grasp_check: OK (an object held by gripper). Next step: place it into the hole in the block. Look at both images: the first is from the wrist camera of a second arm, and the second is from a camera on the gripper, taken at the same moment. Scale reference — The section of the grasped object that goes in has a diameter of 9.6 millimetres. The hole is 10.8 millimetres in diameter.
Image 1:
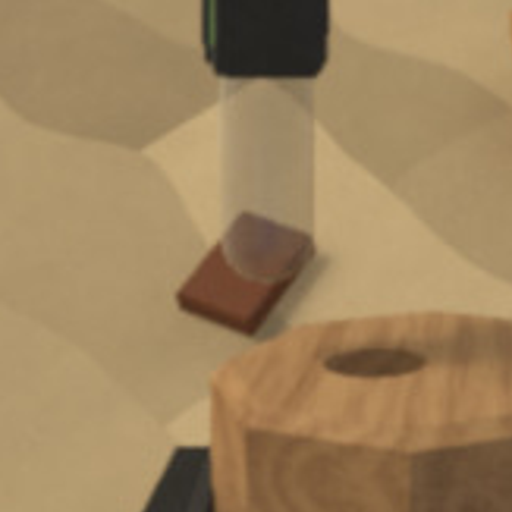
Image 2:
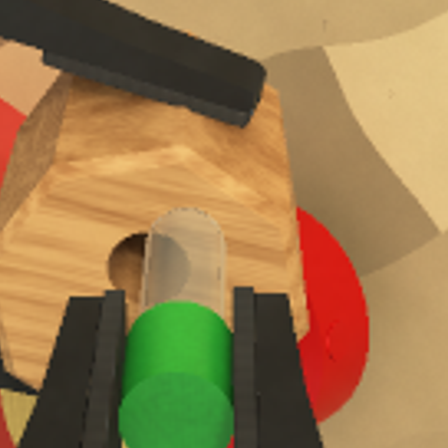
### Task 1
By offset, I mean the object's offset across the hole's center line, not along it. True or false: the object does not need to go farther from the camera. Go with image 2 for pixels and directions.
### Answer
False
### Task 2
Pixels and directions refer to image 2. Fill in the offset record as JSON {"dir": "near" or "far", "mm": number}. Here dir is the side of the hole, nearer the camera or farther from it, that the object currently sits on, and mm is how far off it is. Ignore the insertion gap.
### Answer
{"dir": "near", "mm": 11}
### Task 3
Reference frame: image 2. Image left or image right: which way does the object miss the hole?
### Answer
Image right
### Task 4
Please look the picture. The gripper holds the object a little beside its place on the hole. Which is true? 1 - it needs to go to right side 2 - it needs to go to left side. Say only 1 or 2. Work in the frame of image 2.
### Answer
2
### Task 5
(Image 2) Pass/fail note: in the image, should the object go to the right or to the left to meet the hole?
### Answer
To the left
